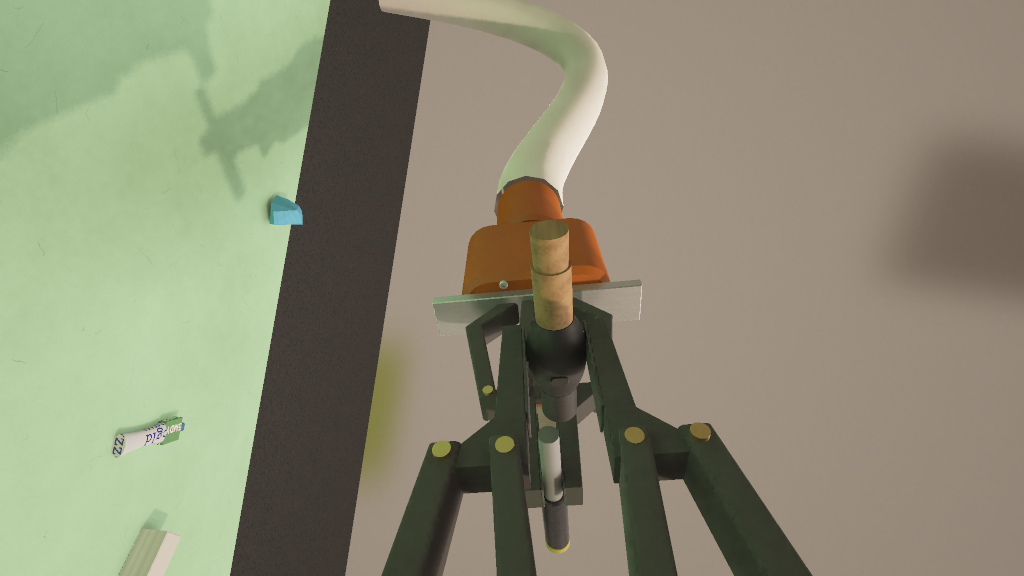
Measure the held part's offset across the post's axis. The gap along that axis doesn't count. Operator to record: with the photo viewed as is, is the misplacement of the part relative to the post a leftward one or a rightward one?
Rightward
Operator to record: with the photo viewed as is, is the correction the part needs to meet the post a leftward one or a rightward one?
Leftward
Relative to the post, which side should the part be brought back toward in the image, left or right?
Left
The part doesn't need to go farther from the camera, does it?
No, it doesn't.
